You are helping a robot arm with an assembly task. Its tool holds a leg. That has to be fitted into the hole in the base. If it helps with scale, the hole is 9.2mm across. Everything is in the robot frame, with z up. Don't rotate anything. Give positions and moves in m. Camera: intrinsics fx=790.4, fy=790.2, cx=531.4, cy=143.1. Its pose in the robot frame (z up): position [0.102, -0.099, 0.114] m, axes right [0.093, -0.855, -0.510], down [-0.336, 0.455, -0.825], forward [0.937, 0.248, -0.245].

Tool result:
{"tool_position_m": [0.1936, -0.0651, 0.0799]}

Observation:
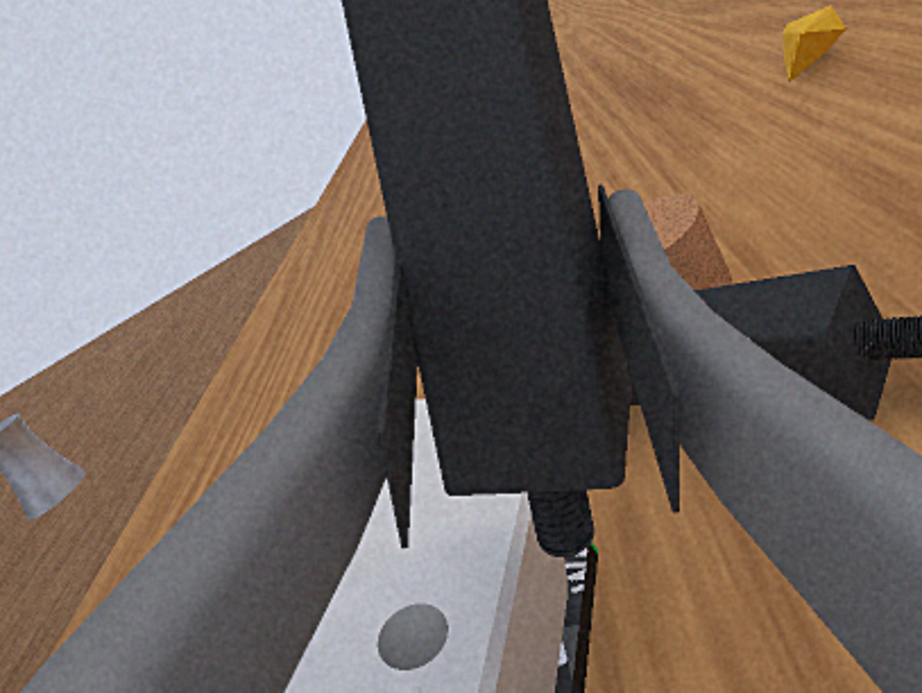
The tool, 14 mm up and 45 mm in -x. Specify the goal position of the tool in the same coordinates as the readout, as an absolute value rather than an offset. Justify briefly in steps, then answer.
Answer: Now at [0.1936, -0.0651, 0.0799]
Move by [-0.0450, 0.0000, 0.0140]
x: 0.1936 - 0.0450 = 0.1486
y: -0.0651 + 0.0000 = -0.0651
z: 0.0799 + 0.0140 = 0.0939
So: [0.1486, -0.0651, 0.0939]

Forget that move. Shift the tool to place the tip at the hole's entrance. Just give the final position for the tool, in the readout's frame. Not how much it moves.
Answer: [0.1845, -0.0438, 0.0820]
